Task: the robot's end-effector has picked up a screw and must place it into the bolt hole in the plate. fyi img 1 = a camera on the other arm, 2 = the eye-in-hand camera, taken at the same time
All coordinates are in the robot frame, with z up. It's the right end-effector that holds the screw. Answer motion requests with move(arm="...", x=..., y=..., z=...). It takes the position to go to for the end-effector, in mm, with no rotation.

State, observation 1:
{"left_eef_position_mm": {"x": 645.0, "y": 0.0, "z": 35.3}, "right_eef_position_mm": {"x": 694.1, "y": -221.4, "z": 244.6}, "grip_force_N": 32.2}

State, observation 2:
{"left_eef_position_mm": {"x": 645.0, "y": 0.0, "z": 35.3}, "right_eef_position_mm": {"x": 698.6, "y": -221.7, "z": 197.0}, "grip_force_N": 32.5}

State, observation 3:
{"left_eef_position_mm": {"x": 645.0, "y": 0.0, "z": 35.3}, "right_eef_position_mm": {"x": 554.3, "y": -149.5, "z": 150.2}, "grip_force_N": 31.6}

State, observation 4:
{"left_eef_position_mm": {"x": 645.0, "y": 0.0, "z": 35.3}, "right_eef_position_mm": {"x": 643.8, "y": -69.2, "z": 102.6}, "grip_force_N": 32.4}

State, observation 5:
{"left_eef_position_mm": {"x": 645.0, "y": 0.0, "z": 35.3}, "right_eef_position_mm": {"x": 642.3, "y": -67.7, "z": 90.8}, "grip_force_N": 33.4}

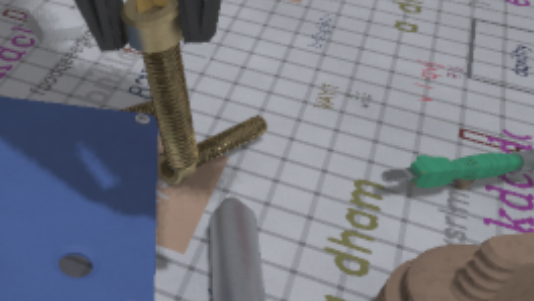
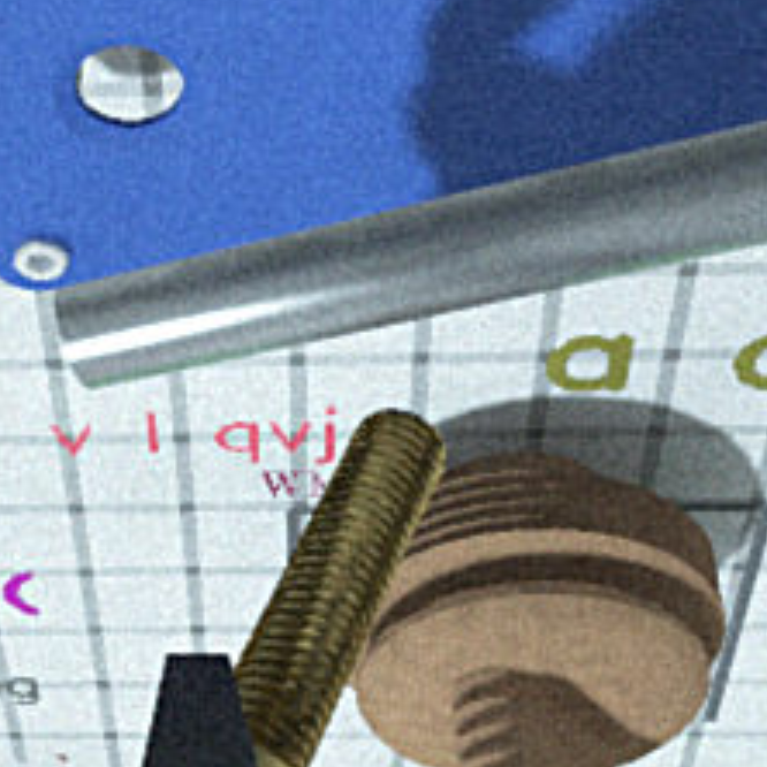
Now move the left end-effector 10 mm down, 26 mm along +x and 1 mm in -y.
move(arm="left", x=671.0, y=-1.0, z=25.3)
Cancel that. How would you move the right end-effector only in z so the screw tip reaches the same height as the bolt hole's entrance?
move(arm="right", x=642.3, y=-67.7, z=65.8)
